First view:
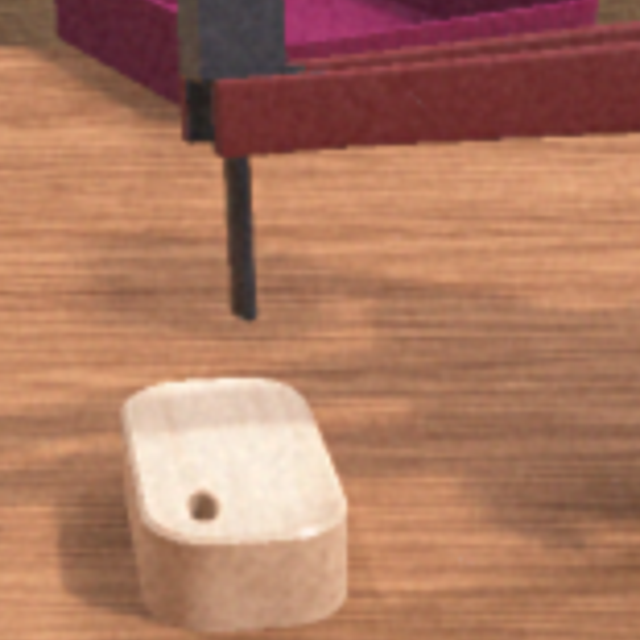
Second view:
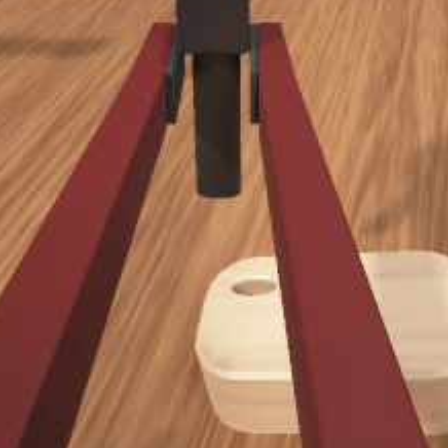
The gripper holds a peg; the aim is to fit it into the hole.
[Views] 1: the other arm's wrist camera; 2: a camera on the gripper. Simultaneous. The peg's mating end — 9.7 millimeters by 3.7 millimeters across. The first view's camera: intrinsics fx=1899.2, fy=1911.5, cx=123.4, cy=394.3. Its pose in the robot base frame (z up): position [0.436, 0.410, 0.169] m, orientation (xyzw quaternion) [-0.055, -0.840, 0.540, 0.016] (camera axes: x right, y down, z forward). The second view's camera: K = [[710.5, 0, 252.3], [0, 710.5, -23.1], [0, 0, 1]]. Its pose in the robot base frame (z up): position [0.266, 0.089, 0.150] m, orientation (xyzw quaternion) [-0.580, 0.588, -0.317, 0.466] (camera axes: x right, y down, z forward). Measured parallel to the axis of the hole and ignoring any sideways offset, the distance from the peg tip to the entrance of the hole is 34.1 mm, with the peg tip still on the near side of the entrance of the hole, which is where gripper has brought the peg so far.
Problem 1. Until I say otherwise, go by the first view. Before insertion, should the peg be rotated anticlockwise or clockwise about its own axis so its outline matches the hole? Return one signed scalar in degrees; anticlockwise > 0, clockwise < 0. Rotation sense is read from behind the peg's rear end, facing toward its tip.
-8
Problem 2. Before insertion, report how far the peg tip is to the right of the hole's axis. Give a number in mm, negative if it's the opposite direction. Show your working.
Tip at [243, 315], hole at [201, 504]
Gap along the axis ≈ 34.1 mm
Pushed straight in, it lands at [245, 503]
Its miss has a component of 43.6 px to the right
Scale that way ≈ 5.89 px/mm
Offset = 43.6 / 5.89 = 7.4 mm
Final answer: 7.4
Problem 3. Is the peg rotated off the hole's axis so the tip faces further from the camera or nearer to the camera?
Nearer
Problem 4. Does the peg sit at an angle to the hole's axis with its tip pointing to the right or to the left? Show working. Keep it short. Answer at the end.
Tip at [243, 315]
30 mm back along its center line: [235, 129]
If it were straight, that would be at [242, 136]
The difference has a component of 6.8 px to the left
At about 6.37 px/mm, that's 6.8 / 6.37 = 1.1 mm
Its rear end leans asin(1.1 / 30) = 2° that way, so its tip points to the right
Final answer: Right
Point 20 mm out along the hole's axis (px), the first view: [199, 397]
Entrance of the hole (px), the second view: [253, 285]
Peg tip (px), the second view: [219, 193]
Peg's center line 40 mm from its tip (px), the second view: [215, 29]
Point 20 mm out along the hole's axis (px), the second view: [238, 221]
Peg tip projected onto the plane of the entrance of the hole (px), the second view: [247, 310]
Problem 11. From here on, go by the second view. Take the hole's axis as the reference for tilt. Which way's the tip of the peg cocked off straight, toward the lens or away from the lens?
Away
